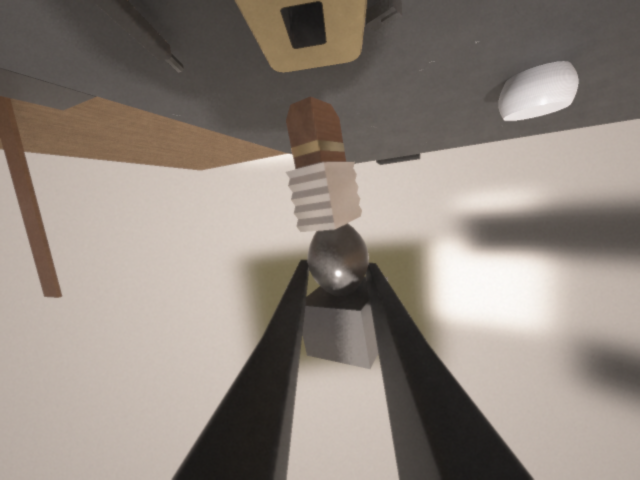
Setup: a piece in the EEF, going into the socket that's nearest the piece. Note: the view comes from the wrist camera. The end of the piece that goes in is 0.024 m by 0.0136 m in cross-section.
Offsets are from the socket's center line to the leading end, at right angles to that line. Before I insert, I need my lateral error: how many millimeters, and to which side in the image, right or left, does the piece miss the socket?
0.8 mm, left

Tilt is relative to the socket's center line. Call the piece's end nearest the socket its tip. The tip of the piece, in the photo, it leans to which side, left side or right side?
left

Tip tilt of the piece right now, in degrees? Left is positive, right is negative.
+5°

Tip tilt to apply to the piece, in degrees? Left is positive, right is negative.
-5°

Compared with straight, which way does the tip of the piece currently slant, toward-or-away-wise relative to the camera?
Toward the camera

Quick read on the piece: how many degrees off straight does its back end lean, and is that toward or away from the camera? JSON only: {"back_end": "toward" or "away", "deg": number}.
{"back_end": "away", "deg": 3}

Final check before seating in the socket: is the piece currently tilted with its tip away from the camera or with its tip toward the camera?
It is tilted with its tip 3° toward the camera.
